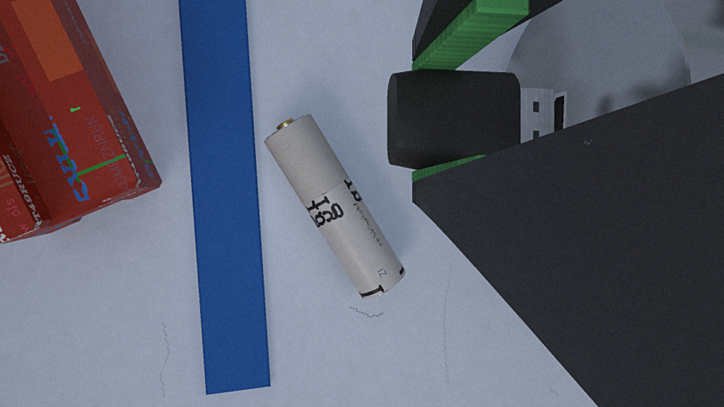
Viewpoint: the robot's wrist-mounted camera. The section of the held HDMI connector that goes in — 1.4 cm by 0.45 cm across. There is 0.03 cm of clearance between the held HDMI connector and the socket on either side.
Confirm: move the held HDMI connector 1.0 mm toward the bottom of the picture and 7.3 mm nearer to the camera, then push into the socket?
Not yet. That move goes the wrong way. Swing the held HDMI connector's tail end 3° nearer to the camera, pivoting on its tip. Shift the held HDMI connector 1.0 mm toward the bottom of the picture and 7.3 mm further from the camera. Then push it straight in.
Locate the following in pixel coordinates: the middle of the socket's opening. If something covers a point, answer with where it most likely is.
[556, 128]
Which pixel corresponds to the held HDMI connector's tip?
[549, 123]
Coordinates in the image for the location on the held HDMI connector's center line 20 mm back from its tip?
[461, 121]
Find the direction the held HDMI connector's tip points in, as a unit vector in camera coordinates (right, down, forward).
[0.99, 0.00, 0.15]
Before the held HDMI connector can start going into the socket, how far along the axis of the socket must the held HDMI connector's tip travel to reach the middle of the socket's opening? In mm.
6.6 mm
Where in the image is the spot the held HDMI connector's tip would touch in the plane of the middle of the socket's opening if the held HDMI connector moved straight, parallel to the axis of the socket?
[576, 125]
